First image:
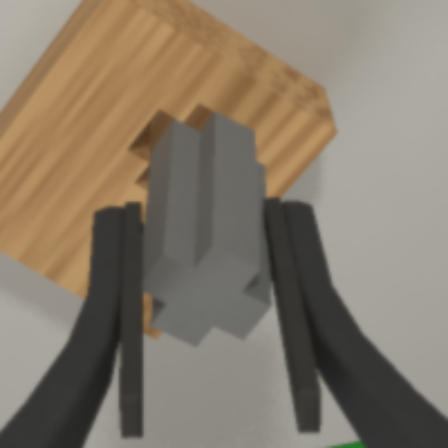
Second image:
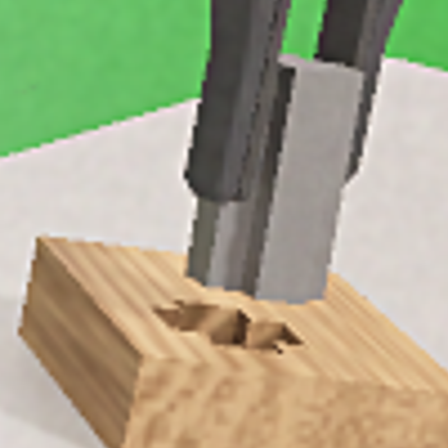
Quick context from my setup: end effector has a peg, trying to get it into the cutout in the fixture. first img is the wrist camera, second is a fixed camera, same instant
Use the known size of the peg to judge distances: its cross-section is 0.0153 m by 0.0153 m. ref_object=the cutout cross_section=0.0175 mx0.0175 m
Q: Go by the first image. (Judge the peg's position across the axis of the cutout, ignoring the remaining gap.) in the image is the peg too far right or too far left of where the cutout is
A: too far right

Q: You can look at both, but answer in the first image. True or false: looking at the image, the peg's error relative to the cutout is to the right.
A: True

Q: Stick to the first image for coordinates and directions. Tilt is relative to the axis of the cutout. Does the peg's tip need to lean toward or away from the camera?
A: It needs to lean away from the camera.

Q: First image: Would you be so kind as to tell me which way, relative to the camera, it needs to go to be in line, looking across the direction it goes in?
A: Away from the camera

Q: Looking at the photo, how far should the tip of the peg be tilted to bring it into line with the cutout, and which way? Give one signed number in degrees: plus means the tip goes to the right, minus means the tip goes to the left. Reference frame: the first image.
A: -3°

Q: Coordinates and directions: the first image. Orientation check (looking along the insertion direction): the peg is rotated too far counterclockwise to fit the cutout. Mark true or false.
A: True

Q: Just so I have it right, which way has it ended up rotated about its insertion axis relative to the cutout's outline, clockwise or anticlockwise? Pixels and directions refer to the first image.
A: Anticlockwise

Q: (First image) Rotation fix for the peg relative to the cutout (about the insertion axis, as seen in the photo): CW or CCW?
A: CW

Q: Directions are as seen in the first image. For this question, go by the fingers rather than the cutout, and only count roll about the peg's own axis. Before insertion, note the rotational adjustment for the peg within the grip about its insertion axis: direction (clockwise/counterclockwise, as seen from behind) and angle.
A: Counterclockwise, 31°
